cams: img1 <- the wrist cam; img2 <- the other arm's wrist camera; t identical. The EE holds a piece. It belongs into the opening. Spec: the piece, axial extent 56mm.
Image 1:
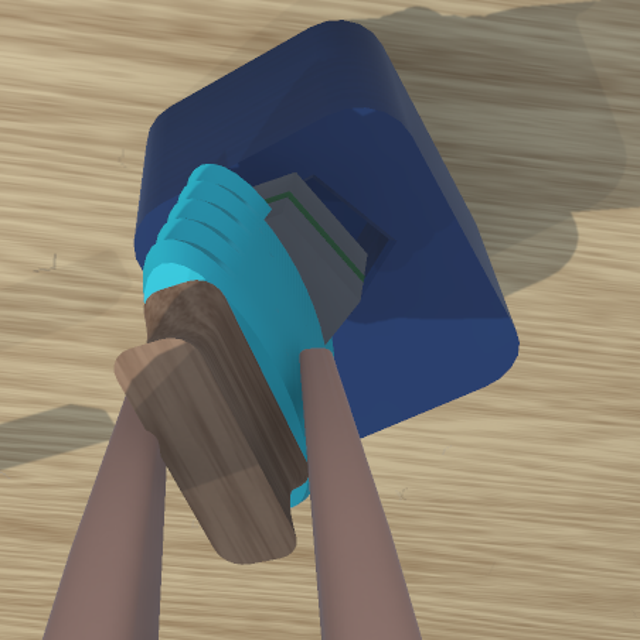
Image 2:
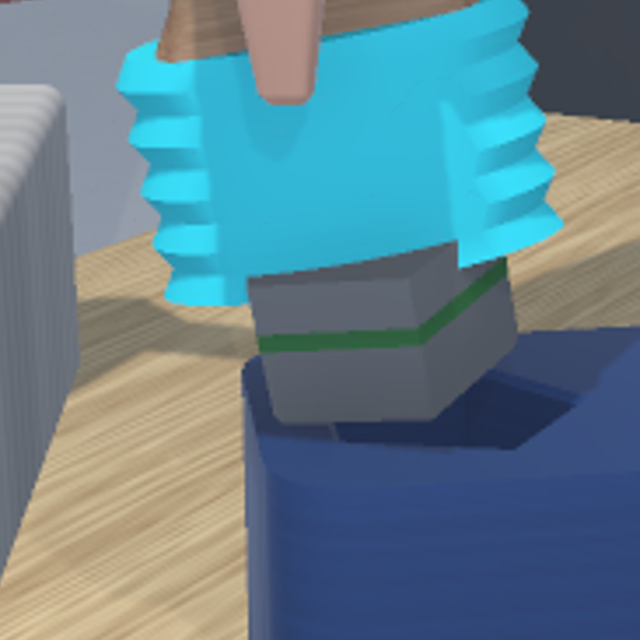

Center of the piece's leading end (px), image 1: [275, 250]
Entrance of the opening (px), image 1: [300, 259]
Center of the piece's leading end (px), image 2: [386, 370]
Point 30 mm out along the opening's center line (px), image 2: [441, 150]

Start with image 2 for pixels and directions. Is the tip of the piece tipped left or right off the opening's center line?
Right

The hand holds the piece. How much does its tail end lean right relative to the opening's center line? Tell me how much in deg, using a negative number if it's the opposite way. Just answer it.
-9
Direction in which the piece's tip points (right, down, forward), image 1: [0.18, -0.53, 0.83]
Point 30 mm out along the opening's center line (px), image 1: [312, 369]
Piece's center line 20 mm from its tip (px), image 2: [354, 209]
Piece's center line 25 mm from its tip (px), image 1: [250, 327]

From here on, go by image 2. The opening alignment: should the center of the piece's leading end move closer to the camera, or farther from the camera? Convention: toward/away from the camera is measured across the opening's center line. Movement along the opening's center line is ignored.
Farther

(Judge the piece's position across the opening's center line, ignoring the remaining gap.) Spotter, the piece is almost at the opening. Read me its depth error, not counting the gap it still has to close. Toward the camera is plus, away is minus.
+2 mm
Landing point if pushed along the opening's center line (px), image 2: [386, 412]
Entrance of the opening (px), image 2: [443, 405]

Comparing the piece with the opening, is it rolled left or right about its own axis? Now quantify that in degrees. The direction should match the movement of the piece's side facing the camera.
6° left

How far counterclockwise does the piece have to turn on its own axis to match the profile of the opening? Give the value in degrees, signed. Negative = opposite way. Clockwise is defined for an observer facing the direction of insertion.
6

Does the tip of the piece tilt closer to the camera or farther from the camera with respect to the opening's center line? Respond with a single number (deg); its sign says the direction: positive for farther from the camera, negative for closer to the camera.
8

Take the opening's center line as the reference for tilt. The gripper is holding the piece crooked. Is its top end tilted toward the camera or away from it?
toward
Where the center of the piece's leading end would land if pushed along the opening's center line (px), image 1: [274, 235]
